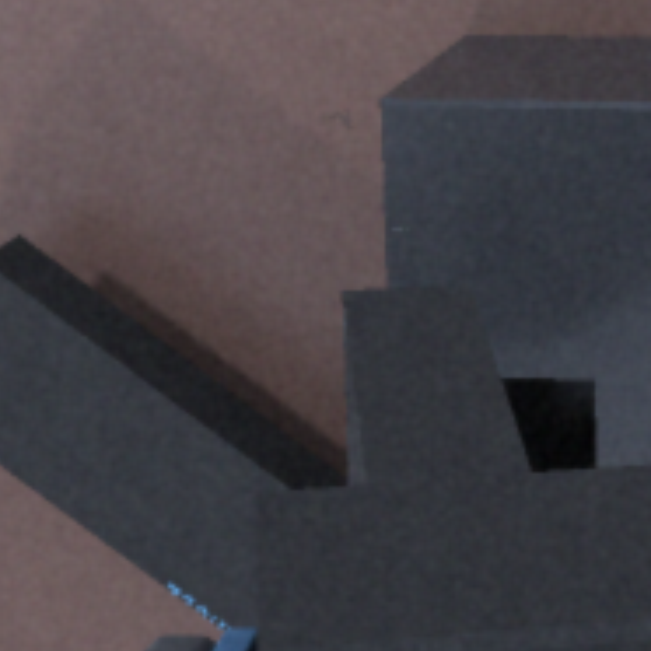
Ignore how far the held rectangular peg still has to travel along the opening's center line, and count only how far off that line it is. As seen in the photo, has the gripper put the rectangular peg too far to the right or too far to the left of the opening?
It has put it too far to the left.
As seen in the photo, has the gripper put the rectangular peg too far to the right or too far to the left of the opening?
It has put it too far to the left.
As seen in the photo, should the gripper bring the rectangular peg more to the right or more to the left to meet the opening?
It should bring it more to the right.
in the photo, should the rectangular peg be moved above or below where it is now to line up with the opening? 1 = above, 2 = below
2
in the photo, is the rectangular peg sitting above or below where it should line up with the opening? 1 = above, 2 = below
1
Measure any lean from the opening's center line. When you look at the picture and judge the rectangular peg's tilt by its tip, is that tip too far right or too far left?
The tip is too far left.
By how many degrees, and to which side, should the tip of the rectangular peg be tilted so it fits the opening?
16.4° to the right
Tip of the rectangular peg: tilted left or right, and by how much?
Left by 16.4°
